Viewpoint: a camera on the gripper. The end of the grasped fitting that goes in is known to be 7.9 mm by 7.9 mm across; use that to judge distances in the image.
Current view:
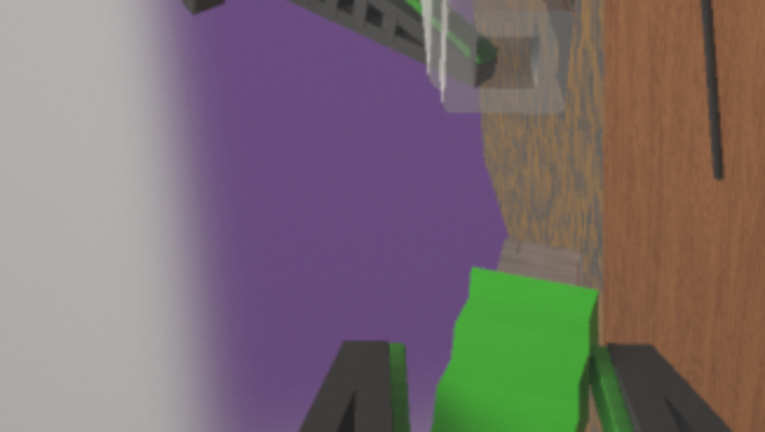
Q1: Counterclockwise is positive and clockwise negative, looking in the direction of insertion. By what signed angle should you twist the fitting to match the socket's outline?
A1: -5°
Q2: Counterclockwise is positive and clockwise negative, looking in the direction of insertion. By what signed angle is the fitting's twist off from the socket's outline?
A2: +5°
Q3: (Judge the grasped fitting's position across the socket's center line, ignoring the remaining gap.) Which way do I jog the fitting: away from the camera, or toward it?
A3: toward
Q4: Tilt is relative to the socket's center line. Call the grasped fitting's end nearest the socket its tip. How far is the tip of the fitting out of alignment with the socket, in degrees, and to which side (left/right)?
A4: 18 degrees, right
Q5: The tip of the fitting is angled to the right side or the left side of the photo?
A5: It is angled to the right side.
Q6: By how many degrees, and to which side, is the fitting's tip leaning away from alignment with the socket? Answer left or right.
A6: 18 degrees, right
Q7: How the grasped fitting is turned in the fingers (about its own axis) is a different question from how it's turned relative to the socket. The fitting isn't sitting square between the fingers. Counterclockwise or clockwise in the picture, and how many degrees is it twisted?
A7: Counterclockwise, 6°
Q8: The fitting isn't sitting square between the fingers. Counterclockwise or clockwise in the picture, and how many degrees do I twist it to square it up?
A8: Clockwise, 6°
